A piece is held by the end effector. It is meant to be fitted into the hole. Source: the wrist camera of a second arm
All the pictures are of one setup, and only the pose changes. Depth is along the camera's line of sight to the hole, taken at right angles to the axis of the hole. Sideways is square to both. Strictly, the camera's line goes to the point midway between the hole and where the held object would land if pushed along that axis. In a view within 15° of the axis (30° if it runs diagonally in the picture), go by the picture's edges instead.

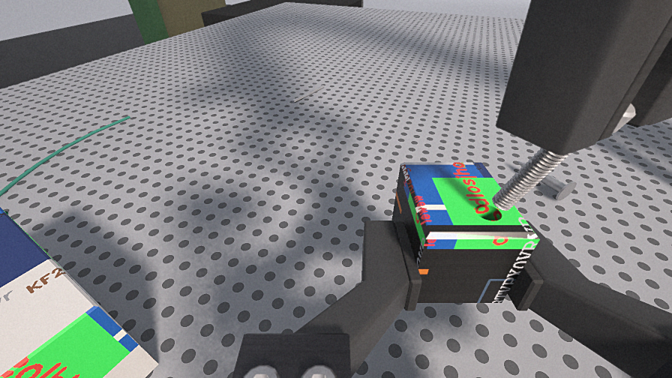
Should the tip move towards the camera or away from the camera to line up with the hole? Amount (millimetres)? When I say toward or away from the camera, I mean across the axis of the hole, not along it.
0.8 mm away
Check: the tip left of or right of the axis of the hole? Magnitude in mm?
1.4 mm right
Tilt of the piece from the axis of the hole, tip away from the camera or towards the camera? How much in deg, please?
4° away
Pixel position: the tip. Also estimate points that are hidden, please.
(500, 203)
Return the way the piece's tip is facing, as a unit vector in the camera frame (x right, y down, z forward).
[-0.20, 0.63, 0.75]

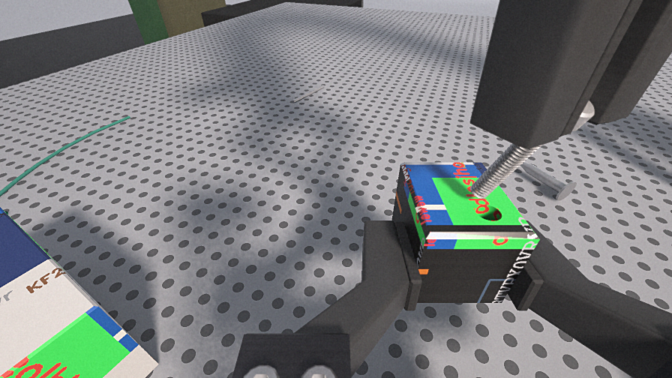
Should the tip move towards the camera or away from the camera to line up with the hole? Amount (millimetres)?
2.3 mm towards
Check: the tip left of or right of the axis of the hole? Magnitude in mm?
3.3 mm left
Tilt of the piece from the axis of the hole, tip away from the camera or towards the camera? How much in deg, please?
8° away
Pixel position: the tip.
(478, 191)
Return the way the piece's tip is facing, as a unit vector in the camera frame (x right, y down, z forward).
[-0.20, 0.58, 0.79]

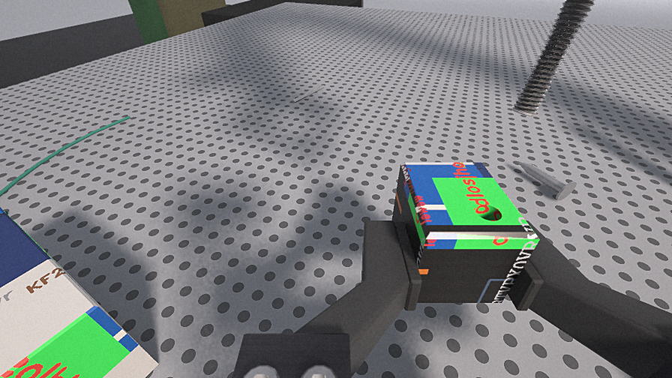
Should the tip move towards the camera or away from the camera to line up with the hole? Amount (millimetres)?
0.6 mm towards
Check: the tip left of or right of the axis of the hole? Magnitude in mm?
1.0 mm left
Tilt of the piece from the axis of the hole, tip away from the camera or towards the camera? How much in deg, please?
10° towards
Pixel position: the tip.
(522, 112)
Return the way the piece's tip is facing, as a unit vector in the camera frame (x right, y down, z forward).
[-0.17, 0.84, 0.51]

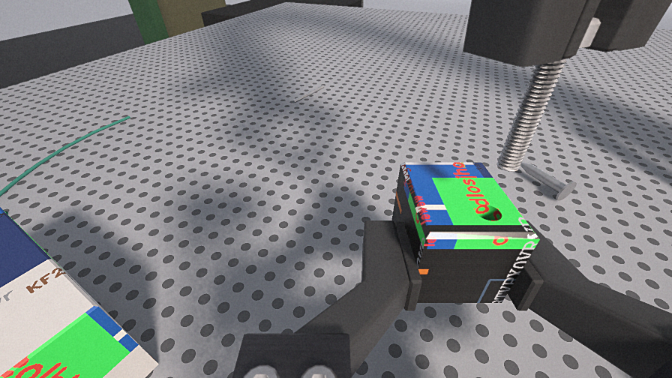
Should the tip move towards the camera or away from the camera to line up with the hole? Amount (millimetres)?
0.0 mm
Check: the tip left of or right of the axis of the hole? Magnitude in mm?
0.0 mm
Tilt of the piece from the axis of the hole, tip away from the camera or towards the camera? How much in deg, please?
0°
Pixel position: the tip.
(507, 166)
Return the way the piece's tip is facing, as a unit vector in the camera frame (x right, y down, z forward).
[0.00, 0.80, 0.60]

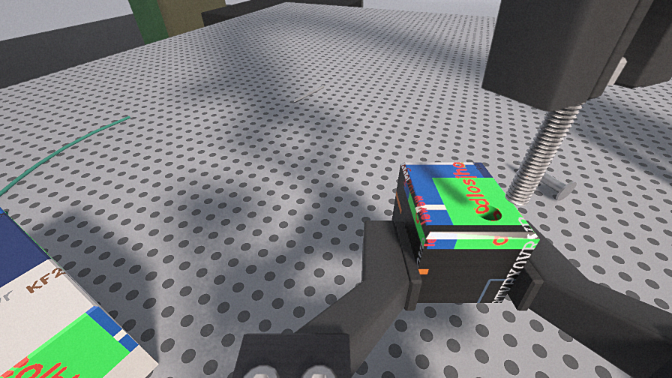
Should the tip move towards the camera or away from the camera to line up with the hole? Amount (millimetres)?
4.6 mm away
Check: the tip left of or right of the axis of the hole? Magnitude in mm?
3.5 mm right
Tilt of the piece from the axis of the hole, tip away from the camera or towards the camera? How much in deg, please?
4° towards
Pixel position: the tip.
(515, 199)
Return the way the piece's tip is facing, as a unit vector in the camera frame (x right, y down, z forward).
[-0.08, 0.82, 0.57]

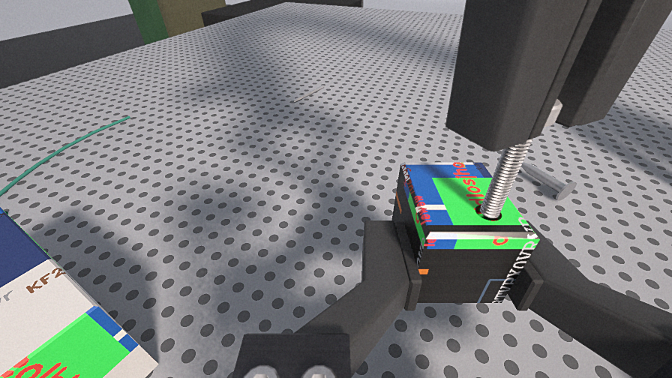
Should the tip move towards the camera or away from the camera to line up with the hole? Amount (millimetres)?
0.1 mm away
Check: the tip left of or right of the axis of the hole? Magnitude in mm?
0.2 mm right
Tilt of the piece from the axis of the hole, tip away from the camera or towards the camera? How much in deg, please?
0°
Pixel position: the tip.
(489, 212)
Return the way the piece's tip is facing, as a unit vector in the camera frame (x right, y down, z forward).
[0.00, 0.80, 0.60]
